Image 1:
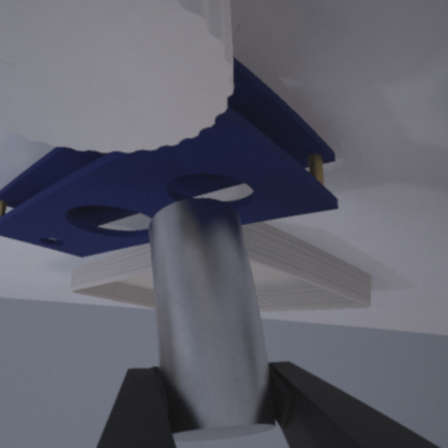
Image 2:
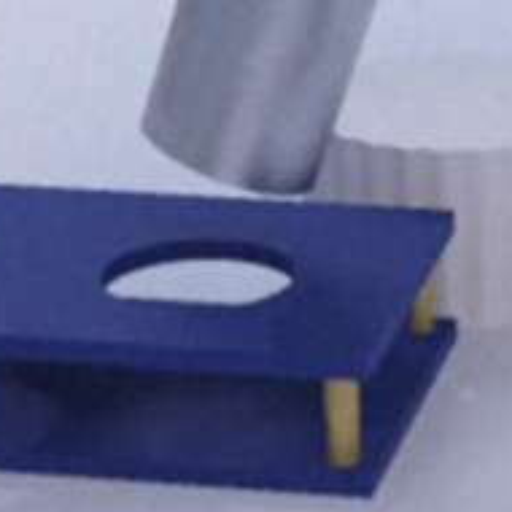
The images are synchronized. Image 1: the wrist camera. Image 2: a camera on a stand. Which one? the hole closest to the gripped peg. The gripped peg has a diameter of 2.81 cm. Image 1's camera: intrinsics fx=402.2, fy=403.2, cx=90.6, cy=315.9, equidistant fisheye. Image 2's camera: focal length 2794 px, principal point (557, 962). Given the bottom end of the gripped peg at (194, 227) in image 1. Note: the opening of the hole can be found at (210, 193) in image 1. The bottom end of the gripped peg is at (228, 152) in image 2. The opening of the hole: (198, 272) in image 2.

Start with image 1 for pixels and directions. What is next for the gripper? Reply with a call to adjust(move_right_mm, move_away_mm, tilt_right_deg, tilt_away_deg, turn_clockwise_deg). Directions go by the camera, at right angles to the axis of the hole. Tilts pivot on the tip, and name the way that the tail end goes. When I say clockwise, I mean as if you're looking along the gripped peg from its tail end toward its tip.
adjust(4.3, 9.1, -12, 17, 0)
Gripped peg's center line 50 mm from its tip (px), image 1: (216, 392)
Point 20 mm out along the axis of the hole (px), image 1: (206, 250)
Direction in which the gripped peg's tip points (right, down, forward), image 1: [0.00, -0.91, 0.40]
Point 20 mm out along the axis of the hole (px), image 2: (188, 143)
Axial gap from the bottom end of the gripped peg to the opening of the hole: 16 mm
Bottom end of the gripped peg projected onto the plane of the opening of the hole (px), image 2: (234, 252)
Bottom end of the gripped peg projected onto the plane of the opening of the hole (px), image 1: (198, 180)
